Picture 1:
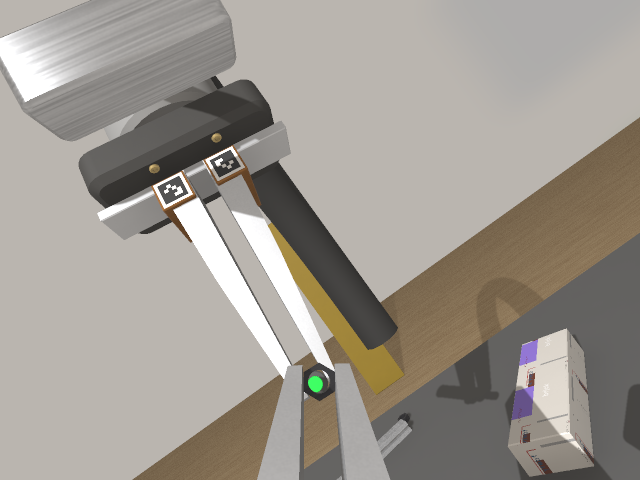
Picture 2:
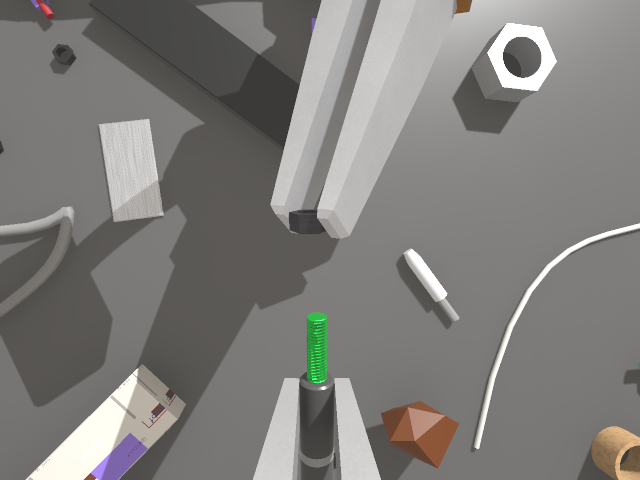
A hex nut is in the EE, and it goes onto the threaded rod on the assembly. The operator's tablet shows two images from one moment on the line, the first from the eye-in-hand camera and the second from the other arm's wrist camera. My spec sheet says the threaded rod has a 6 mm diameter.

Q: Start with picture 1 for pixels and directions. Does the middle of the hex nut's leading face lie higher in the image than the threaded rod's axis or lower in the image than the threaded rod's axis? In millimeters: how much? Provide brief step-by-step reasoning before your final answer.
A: Leading end at (318, 381), threaded rod at (315, 384)
Gap along the axis ≈ 24.9 mm
Pushed straight on, it lands at (318, 380)
Its miss has a component of 3.5 px up in the image
Scale that way ≈ 2.85 px/mm
Offset = 3.5 / 2.85 = 1.2 mm
So: 1.2 mm higher
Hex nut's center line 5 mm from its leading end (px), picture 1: (319, 381)
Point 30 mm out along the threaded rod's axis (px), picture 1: (314, 385)
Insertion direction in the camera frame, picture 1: [0.00, 0.32, 0.95]
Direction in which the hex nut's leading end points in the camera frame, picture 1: [-0.02, 0.30, 0.95]
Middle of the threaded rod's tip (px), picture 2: (316, 316)
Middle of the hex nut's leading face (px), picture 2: (310, 230)
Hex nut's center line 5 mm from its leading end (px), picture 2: (309, 212)
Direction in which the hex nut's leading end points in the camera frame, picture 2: [0.01, 0.98, 0.21]
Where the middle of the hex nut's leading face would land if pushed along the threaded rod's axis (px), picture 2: (310, 316)
